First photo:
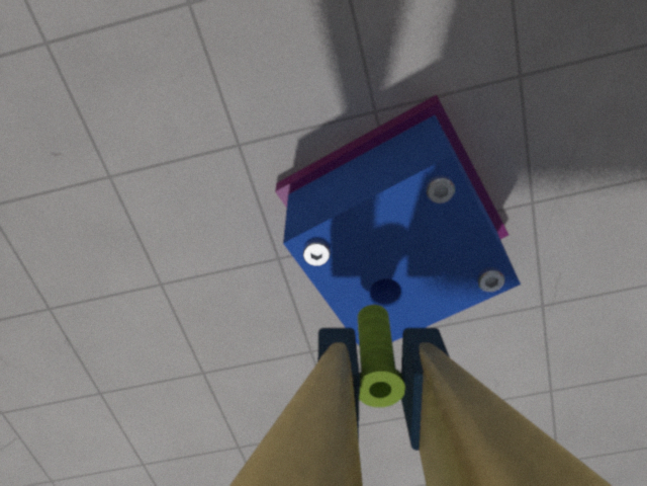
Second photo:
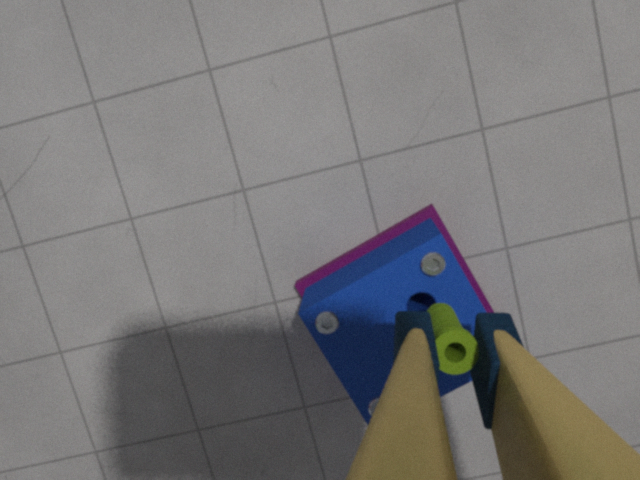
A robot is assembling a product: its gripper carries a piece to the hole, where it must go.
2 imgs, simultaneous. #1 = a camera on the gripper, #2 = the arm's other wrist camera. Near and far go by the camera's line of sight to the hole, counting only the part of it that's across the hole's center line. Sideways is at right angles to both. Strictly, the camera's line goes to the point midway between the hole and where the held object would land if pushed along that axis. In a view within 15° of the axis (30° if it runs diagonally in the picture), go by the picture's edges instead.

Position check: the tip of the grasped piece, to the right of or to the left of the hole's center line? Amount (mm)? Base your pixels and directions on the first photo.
Left, 3.6 mm
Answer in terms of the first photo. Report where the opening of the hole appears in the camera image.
(385, 292)
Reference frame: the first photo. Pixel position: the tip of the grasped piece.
(373, 317)
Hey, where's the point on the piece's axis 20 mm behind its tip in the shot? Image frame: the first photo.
(379, 380)
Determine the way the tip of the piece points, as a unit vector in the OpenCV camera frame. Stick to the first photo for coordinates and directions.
[0.00, -0.52, 0.85]
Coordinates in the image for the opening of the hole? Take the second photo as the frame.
(421, 307)
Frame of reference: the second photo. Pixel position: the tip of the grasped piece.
(440, 316)
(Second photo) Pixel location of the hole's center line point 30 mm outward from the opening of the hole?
(436, 351)
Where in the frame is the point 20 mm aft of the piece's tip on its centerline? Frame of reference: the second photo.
(453, 347)
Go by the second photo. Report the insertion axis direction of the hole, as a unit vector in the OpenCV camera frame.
[0.06, -0.20, 0.98]
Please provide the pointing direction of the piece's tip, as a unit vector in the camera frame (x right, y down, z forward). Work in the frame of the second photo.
[0.05, -0.20, 0.98]
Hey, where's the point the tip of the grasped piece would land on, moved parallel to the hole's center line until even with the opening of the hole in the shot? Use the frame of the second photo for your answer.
(435, 305)
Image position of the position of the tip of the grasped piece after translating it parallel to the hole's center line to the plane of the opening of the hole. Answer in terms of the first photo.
(370, 294)
